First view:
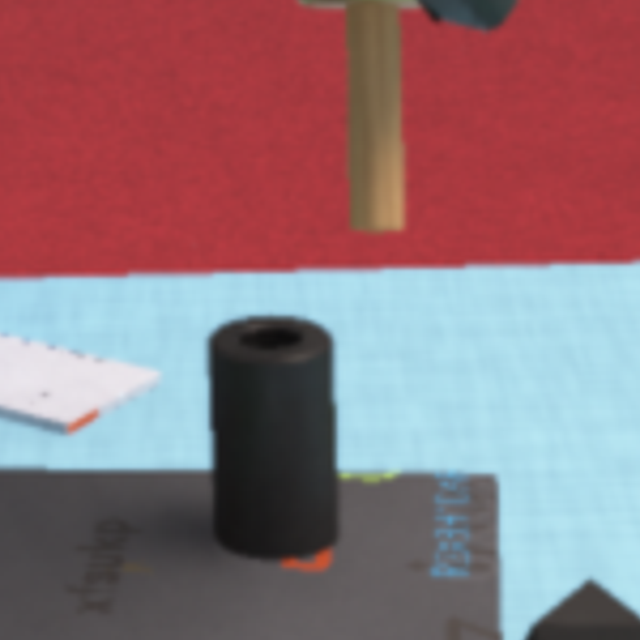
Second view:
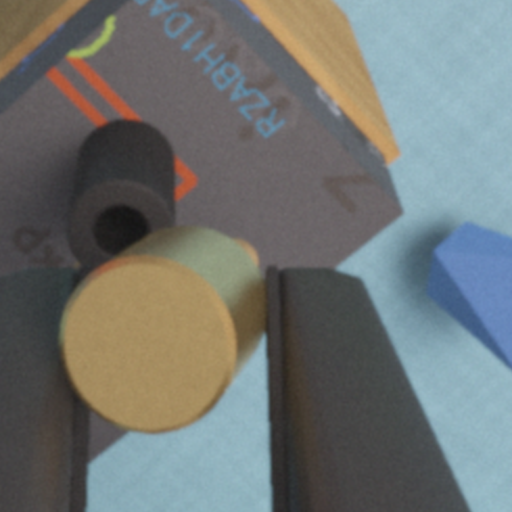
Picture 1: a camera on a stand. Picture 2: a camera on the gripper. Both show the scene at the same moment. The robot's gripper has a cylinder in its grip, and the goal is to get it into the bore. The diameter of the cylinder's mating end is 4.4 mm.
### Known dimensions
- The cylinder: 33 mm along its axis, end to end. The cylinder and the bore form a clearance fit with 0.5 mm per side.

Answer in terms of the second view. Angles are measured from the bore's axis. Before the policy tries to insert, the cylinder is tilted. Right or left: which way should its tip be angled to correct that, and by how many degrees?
Left, 13 degrees

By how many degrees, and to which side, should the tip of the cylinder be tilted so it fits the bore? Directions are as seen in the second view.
13° to the left

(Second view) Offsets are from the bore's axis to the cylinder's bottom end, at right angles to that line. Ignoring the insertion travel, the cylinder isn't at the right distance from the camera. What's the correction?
Move it farther from the camera.

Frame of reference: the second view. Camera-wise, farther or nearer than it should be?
Nearer

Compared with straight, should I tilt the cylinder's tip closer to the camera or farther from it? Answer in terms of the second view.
Closer to the camera.

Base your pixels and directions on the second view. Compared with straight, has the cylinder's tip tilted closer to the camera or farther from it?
Farther from the camera.

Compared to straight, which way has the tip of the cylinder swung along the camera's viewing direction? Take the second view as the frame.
Away from the camera

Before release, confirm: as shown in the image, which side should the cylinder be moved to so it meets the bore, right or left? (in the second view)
Left

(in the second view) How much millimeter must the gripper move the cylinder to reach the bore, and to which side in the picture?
11 mm to the left

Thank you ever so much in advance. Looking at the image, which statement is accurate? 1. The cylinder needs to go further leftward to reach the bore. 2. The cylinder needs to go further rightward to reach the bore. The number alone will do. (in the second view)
1
